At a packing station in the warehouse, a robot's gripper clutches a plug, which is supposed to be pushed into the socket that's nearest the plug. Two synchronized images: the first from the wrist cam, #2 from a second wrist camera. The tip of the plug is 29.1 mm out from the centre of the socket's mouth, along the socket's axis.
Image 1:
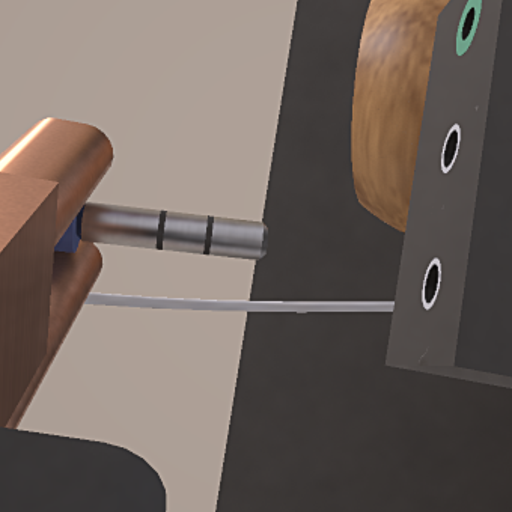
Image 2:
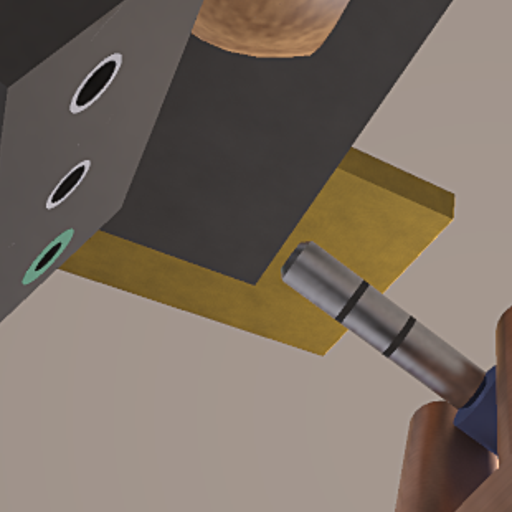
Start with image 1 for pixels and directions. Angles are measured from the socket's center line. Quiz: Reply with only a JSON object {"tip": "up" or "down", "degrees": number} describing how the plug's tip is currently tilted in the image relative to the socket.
{"tip": "up", "degrees": 5.1}
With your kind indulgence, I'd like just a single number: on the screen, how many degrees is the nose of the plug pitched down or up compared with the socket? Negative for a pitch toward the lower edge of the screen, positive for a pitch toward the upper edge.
+5.1°
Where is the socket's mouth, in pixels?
(431, 283)
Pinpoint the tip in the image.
(266, 241)
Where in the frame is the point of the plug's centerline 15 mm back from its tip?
(174, 231)
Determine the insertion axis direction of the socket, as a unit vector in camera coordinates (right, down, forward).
[0.97, 0.21, 0.16]
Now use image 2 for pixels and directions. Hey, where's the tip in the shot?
(291, 256)
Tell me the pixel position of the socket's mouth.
(95, 83)
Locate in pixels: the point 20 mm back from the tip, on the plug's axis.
(417, 350)
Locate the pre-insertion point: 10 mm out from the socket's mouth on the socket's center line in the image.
(168, 143)
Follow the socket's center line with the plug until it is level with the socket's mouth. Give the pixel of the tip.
(93, 90)
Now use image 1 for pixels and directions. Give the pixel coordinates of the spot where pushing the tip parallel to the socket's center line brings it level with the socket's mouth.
(433, 275)
